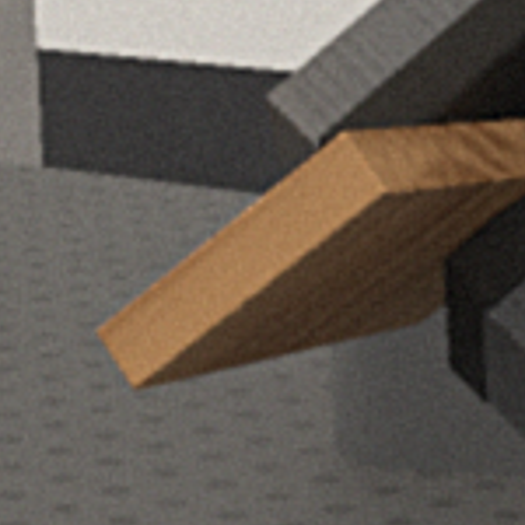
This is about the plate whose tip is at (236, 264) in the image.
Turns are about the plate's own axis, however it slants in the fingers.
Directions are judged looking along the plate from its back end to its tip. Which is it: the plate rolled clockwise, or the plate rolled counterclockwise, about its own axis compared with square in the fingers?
Counterclockwise
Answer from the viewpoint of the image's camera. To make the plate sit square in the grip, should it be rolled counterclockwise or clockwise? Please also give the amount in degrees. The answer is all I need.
Counterclockwise, 13°
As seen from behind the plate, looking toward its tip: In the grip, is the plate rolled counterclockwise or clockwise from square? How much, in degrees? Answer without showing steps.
Counterclockwise, 13°
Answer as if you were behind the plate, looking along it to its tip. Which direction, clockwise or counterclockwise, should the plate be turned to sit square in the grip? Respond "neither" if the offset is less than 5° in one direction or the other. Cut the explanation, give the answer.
Clockwise
